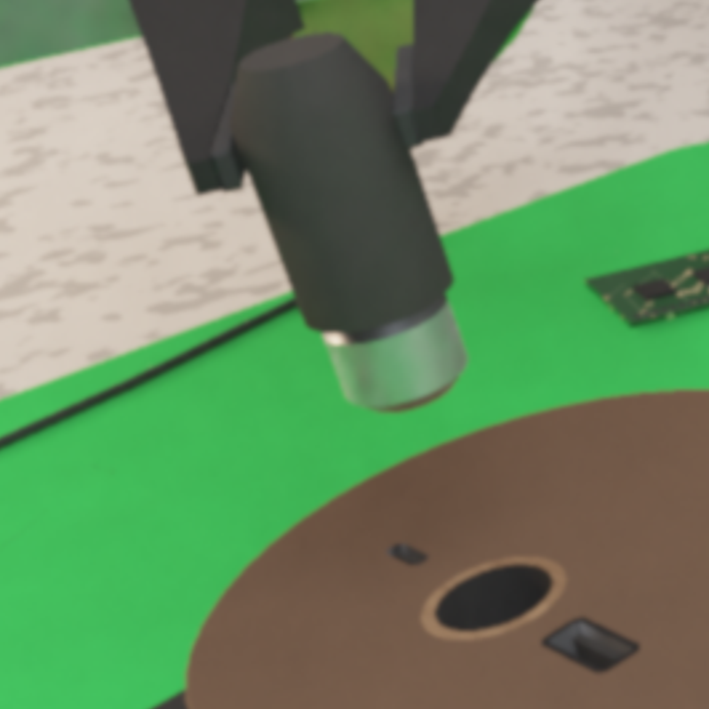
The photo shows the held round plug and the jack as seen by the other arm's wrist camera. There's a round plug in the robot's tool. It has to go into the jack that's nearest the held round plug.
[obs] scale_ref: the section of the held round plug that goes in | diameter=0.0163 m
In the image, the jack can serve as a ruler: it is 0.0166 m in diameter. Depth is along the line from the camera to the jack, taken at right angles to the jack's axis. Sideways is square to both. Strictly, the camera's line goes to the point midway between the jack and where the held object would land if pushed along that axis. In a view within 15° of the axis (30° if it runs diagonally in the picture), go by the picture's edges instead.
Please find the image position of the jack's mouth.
(494, 597)

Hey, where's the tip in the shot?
(412, 391)

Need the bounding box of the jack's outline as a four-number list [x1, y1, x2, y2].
[435, 564, 552, 631]

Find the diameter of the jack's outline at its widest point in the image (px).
123

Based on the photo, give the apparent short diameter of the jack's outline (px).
58

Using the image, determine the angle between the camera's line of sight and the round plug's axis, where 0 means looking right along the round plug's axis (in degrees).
67

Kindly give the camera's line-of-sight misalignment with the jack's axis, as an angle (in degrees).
61

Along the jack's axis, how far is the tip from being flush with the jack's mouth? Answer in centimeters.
3.33 cm

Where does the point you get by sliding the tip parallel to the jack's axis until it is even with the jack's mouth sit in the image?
(482, 600)

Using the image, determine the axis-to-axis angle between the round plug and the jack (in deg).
1
